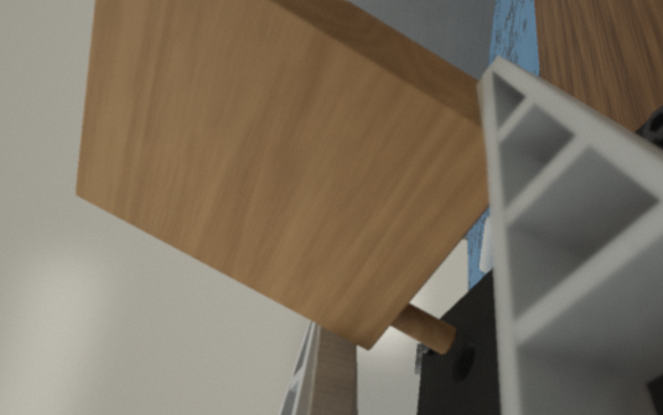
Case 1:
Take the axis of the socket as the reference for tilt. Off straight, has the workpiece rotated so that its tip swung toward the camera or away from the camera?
Toward the camera

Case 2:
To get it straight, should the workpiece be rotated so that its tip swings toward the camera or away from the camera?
Away from the camera

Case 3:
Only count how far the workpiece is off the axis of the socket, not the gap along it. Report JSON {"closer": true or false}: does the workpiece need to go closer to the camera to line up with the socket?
{"closer": true}

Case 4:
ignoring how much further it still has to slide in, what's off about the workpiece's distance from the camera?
it's too far

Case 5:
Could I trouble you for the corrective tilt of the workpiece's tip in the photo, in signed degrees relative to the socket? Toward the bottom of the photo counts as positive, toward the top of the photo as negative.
-5°

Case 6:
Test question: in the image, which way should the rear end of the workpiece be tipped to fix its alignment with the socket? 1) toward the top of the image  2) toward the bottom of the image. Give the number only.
2

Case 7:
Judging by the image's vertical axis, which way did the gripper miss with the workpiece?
Up

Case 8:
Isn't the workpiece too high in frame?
Yes

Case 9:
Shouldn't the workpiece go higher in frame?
No
